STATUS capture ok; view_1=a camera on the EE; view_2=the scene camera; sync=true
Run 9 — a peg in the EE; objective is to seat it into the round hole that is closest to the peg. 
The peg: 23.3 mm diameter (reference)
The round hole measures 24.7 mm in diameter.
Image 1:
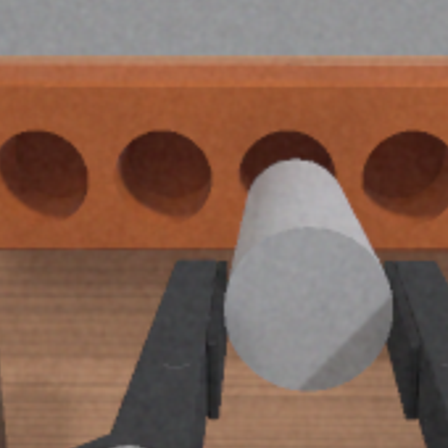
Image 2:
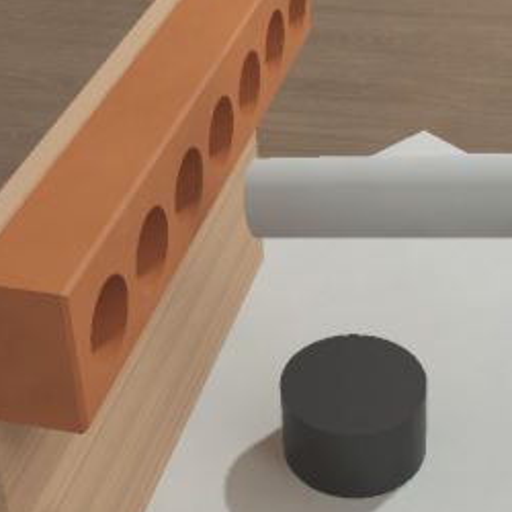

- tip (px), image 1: (295, 209)
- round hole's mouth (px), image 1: (286, 178)
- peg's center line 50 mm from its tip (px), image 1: (300, 248)
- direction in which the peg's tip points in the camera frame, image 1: [0.01, -0.17, 0.99]
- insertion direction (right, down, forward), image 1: [0.01, -0.31, 0.95]
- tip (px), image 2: (257, 198)
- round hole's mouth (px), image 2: (189, 188)
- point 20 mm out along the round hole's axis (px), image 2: (254, 195)
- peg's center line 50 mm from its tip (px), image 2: (425, 196)
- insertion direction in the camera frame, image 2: [-0.96, -0.10, 0.25]
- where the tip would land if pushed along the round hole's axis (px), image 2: (191, 190)
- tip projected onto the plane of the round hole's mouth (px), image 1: (293, 186)
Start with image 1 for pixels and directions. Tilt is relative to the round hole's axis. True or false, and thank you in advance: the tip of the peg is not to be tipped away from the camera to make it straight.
True
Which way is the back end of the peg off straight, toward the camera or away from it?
Toward the camera, by 9°.
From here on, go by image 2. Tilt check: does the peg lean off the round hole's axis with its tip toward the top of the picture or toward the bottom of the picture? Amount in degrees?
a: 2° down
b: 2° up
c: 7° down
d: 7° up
c
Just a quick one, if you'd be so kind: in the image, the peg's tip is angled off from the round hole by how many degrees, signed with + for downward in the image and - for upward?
+7°
